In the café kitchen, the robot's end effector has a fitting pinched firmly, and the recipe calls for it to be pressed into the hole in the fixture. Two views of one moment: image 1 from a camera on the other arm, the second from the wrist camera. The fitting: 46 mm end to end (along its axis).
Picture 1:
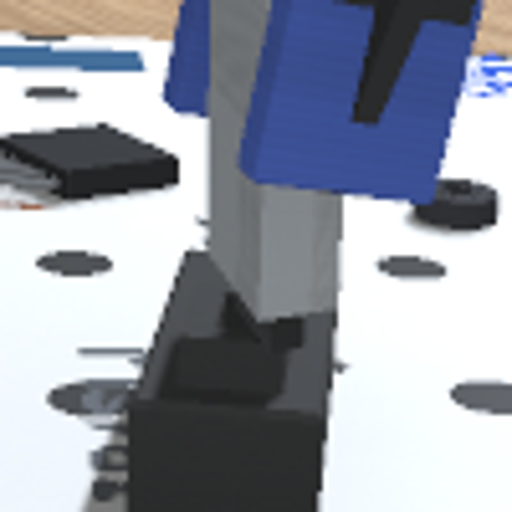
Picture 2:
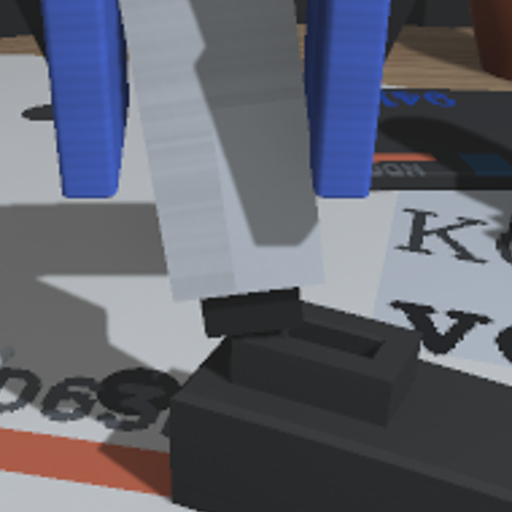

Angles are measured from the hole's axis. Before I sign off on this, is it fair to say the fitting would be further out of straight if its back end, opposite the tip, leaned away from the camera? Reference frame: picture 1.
No

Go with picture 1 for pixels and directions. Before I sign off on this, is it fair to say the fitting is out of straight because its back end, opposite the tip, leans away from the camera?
No

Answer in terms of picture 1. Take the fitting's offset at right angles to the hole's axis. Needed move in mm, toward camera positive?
-8.5 mm

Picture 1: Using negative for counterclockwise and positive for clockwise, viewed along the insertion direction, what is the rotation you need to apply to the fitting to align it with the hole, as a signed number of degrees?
+26°

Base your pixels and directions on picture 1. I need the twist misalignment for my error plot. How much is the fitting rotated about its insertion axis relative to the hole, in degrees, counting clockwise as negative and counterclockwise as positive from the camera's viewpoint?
26°

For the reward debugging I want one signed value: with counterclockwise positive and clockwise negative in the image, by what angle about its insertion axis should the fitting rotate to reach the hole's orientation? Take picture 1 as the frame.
-26°

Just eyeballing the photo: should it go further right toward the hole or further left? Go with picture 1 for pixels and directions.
It should go further left.

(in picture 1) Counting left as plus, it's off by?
-3.7 mm
